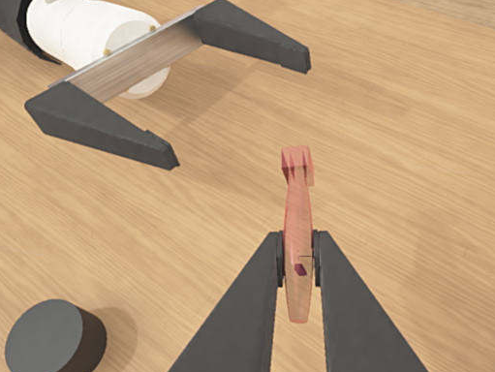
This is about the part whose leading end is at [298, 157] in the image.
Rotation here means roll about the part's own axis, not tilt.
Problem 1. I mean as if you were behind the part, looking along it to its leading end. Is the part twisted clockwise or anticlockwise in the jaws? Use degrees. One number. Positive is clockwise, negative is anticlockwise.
-7.2
